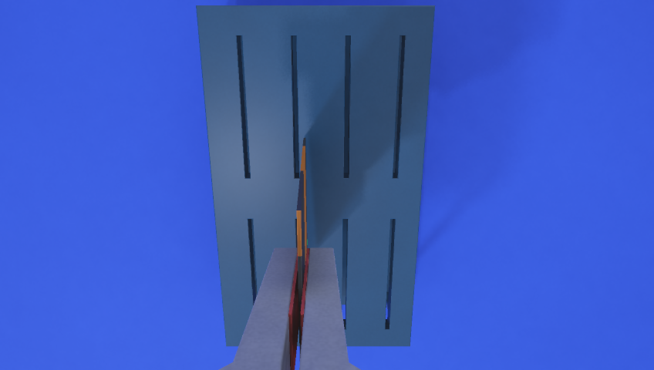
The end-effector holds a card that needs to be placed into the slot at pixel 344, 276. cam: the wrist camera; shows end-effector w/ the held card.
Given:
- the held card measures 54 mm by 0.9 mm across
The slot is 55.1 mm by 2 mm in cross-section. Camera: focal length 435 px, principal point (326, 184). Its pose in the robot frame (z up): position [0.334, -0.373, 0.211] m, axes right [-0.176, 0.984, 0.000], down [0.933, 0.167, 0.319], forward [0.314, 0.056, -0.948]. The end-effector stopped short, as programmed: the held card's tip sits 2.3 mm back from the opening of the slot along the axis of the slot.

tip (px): (305, 202)
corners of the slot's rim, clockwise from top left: (343, 220), (347, 220), (346, 328), (341, 328)
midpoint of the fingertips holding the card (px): (304, 274)
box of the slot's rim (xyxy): [341, 220, 347, 328]
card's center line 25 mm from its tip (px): (304, 225)
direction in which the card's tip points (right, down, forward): [-0.04, -0.28, 0.96]
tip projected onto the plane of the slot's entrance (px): (305, 200)
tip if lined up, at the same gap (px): (344, 279)

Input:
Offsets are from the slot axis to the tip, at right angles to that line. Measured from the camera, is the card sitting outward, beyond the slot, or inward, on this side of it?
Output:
Inward

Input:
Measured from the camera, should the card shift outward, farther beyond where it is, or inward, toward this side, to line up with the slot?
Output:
Outward

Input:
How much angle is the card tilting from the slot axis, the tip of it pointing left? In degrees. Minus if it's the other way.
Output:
2

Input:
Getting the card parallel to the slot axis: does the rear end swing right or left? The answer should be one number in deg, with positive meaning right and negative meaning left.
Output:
-2

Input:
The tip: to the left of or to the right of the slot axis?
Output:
left

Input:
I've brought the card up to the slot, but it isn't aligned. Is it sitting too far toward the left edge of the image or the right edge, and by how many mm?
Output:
The left edge, 16.8 mm

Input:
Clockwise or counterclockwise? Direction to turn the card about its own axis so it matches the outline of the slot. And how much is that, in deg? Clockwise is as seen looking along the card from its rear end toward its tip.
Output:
0 degrees

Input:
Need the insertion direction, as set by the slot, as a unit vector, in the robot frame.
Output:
[0.00, 0.00, -1.00]

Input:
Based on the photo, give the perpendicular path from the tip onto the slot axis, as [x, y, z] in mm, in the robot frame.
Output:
[32.3, 22.6, 0.0]

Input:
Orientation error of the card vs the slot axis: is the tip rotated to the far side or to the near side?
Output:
far side

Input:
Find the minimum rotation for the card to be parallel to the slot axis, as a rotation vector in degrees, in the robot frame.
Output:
[2, 3, 0]
